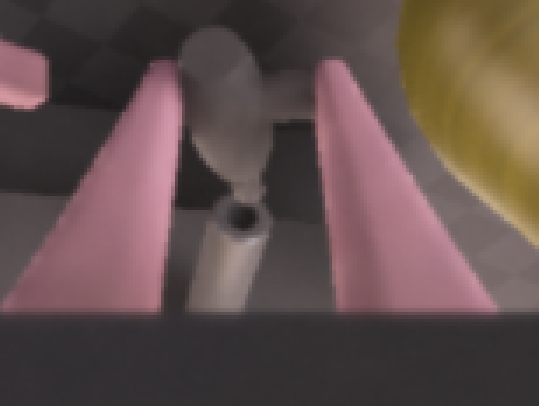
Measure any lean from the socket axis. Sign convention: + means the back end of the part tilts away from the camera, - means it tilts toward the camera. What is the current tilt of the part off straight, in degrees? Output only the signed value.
-14
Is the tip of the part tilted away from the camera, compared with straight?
Yes
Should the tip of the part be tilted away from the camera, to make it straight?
No
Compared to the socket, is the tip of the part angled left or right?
Right.
